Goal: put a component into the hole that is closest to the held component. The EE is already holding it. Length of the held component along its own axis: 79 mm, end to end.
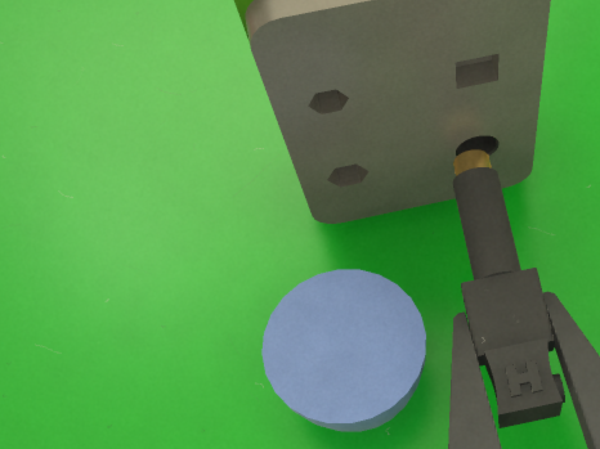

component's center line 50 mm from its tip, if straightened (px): (513, 312)
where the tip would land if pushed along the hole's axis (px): (467, 148)
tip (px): (470, 158)
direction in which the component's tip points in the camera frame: [-0.20, -0.92, 0.33]
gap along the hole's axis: 3.6 mm
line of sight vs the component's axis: 61°
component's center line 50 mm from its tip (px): (506, 315)
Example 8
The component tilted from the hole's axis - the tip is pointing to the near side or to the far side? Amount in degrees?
near side, 1°
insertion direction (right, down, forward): [-0.23, -0.91, 0.35]
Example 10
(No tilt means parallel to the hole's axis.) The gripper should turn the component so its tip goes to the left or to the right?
So the tip goes to the left.
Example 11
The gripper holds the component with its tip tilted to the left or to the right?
The tip is tilted to the right.
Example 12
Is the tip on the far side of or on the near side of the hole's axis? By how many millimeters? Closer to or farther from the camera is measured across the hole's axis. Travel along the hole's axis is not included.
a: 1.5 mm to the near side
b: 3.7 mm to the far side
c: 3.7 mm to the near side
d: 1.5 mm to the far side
a
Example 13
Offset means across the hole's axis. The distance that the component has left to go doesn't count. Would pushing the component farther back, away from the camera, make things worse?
No
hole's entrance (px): (477, 148)
